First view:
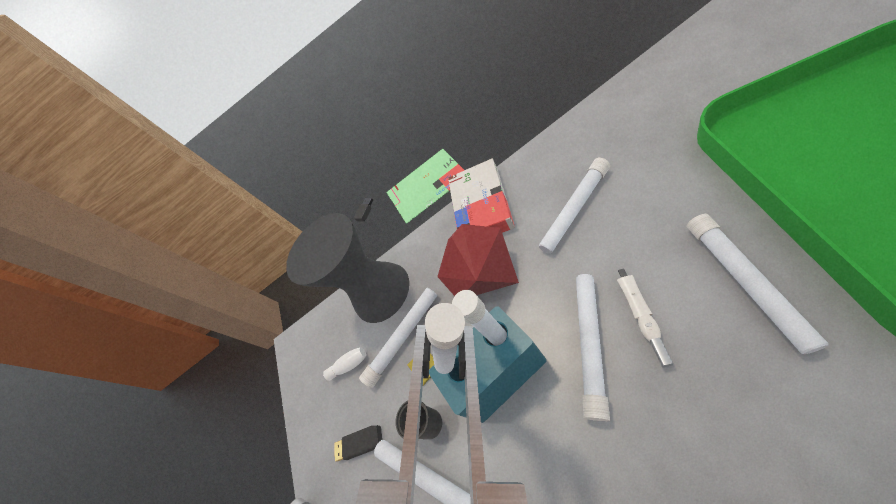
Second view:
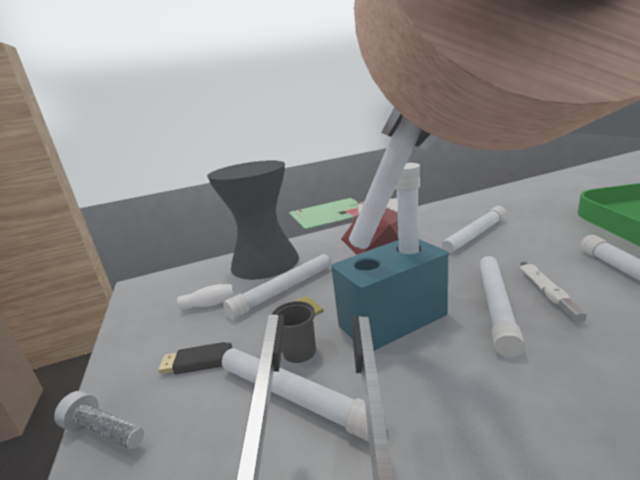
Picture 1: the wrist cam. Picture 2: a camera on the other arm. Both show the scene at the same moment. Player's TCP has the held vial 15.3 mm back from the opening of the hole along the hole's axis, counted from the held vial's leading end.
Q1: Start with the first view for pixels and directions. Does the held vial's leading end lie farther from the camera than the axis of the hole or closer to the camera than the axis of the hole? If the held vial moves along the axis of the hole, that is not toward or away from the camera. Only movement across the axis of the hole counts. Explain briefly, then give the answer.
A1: The first view: tip at [444, 363], hole at [458, 368]
The second view: tip at [358, 242], hole at [366, 263]
Let g be the gap along the axis, d the offset away from the first view's camera, and s the offset downward in the first view
s ≈ 2.1 mm
In the first view it looks 10.0 mm out along the axis: 0.45 g + 0.9 d - 0.01 s = 10.0
In the second view it looks 13.8 mm out along the axis: 0.89 g + 0.27 d - 0.37 s = 13.8
Solving: g = 15.3 mm, d = 3.5 mm
Answer: Farther

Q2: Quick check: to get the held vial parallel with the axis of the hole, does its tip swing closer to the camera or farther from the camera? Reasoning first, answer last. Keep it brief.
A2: Tip at [444, 363]
50 mm back along its center line: [444, 349]
If it were straight, that would be at [406, 342]
The difference has a component of 31.6 px closer to the camera
At about 1.52 px/mm, that's 31.6 / 1.52 = 20.8 mm
Its rear end leans asin(20.8 / 50) = 25° that way, so its tip points farther from the camera
Answer: Closer
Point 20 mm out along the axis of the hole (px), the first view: [446, 361]
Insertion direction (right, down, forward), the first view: [0.42, 0.50, 0.76]
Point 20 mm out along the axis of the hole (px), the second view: [364, 235]
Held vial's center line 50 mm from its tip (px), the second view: [388, 173]
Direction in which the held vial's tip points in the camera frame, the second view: [-0.29, 0.80, 0.52]
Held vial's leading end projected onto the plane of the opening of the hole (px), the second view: [360, 263]
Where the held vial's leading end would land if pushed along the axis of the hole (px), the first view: [453, 369]

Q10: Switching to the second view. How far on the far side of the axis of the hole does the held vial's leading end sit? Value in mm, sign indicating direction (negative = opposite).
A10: 0.5

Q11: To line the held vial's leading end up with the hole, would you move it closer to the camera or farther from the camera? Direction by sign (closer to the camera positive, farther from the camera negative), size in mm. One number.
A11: 0.5
